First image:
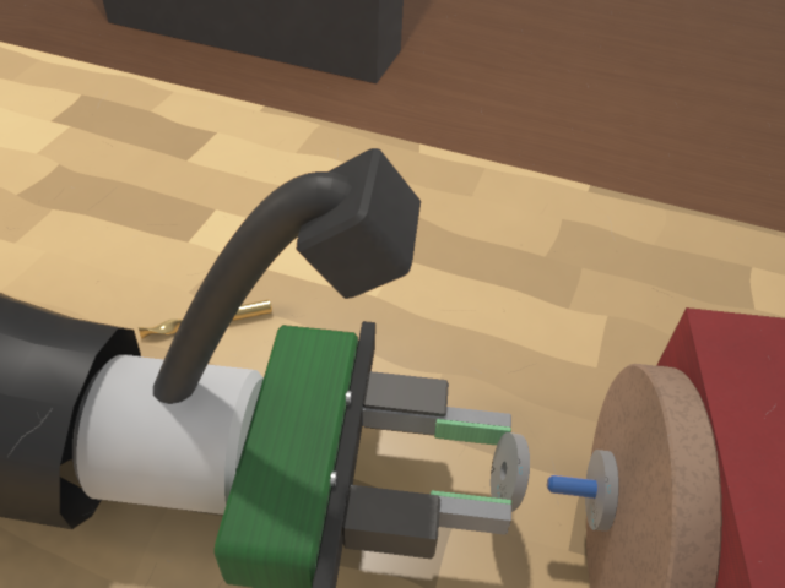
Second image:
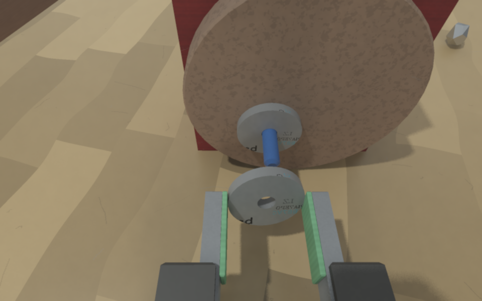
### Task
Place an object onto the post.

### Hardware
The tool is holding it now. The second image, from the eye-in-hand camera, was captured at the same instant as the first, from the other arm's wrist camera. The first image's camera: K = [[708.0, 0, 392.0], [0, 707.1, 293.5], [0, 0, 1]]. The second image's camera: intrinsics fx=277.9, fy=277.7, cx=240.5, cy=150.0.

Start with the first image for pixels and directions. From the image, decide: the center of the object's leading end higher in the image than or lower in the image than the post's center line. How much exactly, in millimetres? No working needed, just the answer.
higher, 3 mm
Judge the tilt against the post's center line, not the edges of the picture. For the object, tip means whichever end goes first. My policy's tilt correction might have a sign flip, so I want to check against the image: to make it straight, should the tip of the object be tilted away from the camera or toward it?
The tip should be tilted toward the camera.
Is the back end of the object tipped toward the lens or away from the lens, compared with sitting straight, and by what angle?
Toward the lens, 12°
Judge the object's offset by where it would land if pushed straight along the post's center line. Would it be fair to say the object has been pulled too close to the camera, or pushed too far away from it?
pushed
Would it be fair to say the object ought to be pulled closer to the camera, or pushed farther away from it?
pulled
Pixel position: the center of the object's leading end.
[515, 472]
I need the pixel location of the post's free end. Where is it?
[547, 483]
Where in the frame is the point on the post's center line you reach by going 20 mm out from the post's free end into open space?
[492, 476]
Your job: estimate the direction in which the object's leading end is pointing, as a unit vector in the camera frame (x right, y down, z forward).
[0.97, 0.19, 0.15]
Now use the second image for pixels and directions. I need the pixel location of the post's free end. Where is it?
[272, 166]
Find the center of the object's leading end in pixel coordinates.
[264, 193]
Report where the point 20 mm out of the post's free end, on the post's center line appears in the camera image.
[276, 212]
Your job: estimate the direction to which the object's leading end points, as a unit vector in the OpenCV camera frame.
[-0.08, -0.65, 0.76]
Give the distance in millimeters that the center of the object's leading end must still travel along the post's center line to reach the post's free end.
12 mm
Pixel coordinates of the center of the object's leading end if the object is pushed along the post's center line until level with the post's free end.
[263, 167]
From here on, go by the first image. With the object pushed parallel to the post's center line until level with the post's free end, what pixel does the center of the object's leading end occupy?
[546, 476]
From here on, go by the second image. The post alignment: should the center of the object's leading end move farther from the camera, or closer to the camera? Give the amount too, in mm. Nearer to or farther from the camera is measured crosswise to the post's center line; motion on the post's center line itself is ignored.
closer, 1 mm
